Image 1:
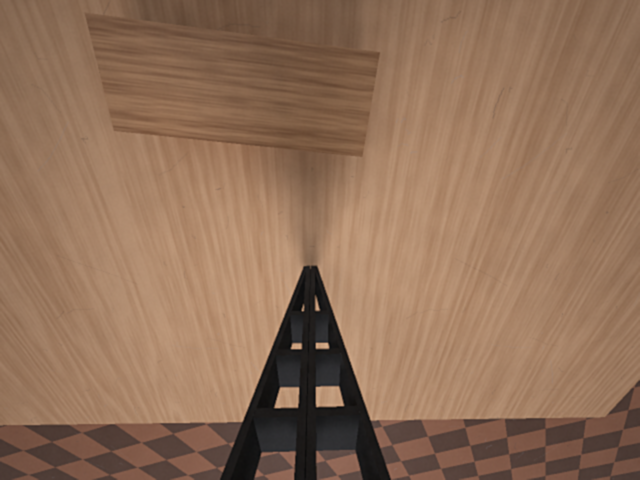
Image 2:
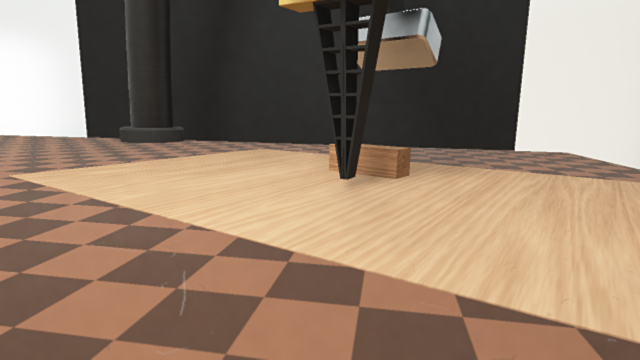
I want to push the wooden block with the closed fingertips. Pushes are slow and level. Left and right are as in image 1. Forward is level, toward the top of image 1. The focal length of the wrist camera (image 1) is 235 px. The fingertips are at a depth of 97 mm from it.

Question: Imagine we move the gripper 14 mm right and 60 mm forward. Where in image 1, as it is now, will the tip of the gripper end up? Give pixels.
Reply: (353, 109)

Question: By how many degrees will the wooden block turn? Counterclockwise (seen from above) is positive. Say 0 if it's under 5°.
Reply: 24
